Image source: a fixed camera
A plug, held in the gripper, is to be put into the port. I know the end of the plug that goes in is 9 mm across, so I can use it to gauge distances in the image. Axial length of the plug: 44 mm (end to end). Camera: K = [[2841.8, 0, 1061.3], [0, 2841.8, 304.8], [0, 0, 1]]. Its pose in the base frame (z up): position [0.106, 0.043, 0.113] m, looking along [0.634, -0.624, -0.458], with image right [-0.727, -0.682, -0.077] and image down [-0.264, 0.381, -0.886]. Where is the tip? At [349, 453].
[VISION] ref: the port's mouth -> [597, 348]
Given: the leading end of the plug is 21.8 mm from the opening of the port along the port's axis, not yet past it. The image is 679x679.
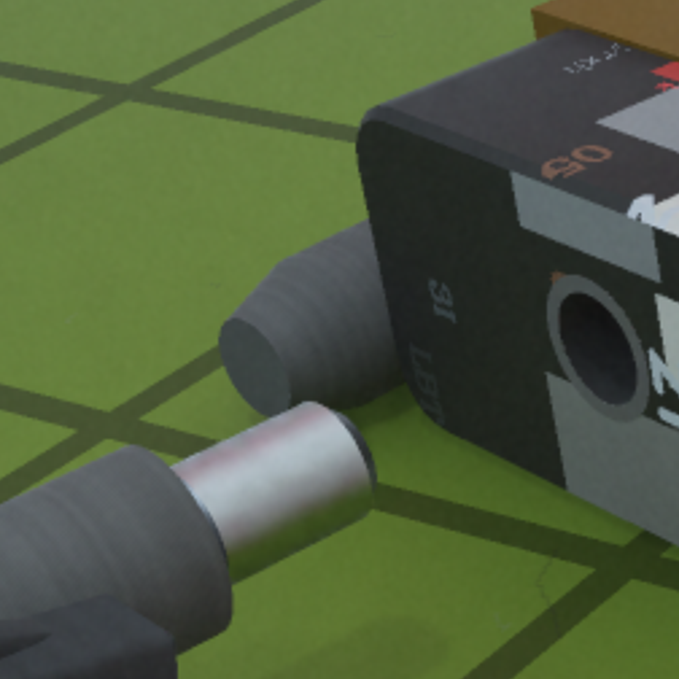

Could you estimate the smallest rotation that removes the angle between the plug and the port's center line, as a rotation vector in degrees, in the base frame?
[0, 0, 0]

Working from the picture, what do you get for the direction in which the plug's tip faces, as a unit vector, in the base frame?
[0.00, -1.00, 0.00]

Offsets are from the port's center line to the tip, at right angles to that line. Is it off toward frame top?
Yes

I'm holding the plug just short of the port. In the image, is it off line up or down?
up

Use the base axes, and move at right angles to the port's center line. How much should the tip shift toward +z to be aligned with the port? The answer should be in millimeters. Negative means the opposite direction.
-1.6

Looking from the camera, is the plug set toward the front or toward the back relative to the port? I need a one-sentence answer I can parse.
It is set toward the front.

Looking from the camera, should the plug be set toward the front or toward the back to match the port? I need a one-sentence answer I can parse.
It should be set toward the back.

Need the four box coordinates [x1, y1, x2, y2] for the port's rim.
[559, 292, 637, 405]

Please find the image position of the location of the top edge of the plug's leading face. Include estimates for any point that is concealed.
[328, 412]

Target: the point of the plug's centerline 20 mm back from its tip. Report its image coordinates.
[91, 580]

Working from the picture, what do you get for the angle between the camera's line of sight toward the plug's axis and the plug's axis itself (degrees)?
65.2°

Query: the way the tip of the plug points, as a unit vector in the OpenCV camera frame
[0.68, -0.38, 0.62]

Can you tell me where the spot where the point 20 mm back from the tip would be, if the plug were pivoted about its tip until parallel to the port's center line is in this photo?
[91, 580]

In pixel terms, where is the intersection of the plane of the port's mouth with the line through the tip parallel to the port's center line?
[596, 331]
